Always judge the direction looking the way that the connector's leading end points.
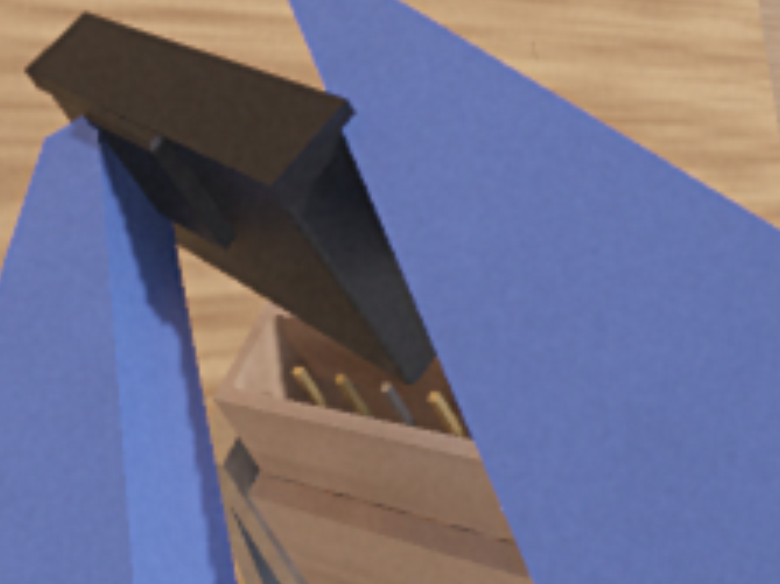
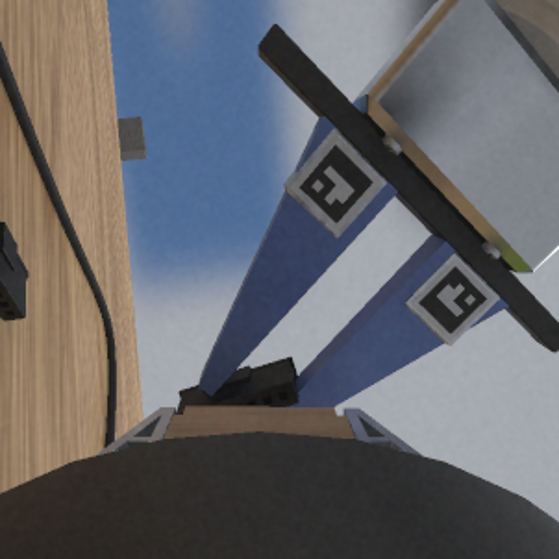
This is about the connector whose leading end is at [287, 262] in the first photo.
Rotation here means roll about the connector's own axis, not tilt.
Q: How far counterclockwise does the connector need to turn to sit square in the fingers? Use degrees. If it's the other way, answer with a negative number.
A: -30.9
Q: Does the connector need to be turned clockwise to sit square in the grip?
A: Yes
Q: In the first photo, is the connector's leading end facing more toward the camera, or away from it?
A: Away
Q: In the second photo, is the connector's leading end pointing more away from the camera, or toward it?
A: Toward
